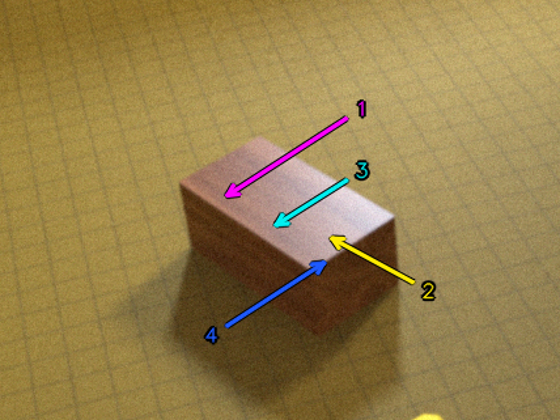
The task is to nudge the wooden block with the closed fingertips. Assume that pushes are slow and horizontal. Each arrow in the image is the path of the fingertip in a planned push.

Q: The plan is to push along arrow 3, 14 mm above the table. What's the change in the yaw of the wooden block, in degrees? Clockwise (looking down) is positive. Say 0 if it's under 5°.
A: -30
